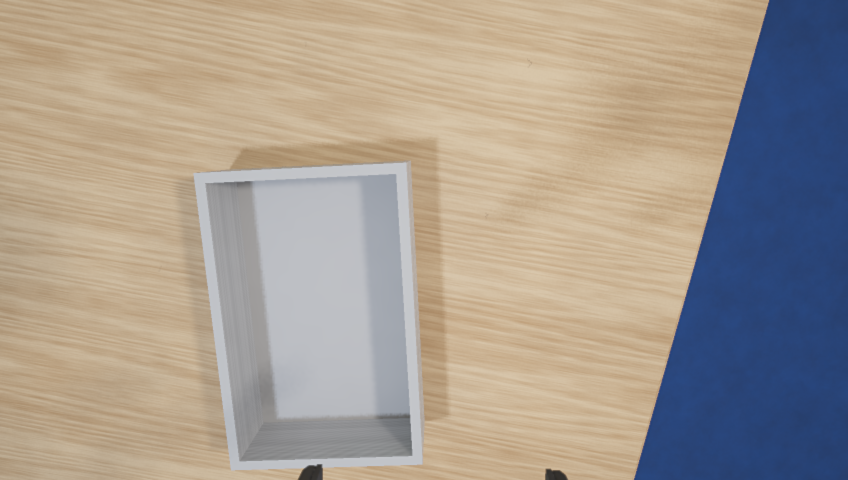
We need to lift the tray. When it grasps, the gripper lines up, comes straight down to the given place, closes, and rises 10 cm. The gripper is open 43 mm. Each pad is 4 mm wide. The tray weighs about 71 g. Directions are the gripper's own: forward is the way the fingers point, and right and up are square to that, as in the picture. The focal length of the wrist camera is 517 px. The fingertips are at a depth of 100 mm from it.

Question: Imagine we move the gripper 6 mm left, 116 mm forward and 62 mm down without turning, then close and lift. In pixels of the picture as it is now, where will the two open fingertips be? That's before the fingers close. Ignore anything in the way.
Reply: [370, 436] and [468, 437]

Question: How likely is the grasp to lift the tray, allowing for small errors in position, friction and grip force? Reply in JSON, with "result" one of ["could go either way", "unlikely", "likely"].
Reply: {"result": "could go either way"}
